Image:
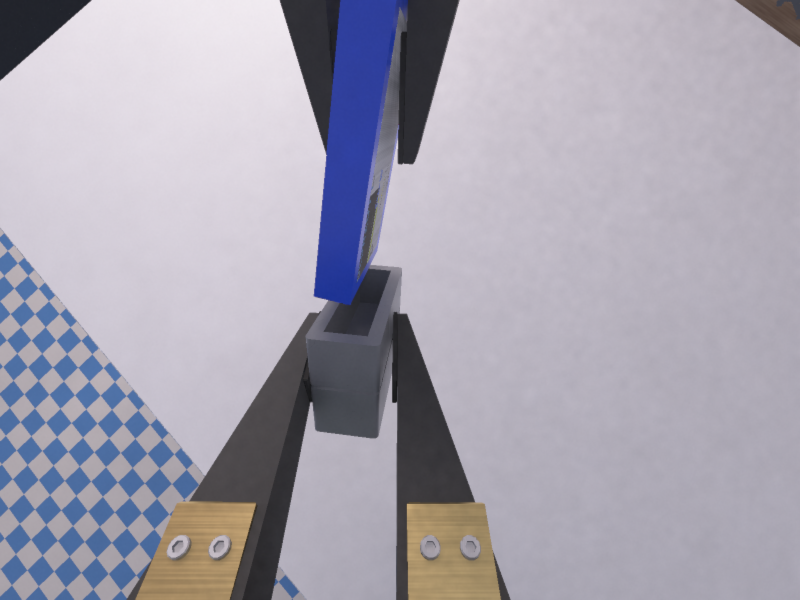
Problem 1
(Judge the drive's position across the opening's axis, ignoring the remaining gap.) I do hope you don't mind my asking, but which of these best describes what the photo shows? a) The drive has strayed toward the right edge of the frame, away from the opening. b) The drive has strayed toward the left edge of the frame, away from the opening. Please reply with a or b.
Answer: b
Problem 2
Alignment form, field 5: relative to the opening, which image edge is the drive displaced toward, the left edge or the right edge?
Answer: Left edge
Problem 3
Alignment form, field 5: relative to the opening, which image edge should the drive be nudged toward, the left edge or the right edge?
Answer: Right edge
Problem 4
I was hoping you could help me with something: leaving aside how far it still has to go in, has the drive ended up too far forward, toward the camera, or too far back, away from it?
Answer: back
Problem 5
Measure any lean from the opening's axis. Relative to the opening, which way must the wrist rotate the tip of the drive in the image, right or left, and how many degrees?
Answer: Right, 9 degrees
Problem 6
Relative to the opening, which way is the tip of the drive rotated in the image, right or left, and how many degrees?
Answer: Left, 9 degrees
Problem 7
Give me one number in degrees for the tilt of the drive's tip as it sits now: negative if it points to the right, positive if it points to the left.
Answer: +9°
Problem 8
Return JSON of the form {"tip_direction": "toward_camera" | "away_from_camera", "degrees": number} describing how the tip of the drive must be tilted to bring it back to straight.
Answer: {"tip_direction": "toward_camera", "degrees": 2}
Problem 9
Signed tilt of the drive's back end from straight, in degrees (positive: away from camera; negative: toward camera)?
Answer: -2°
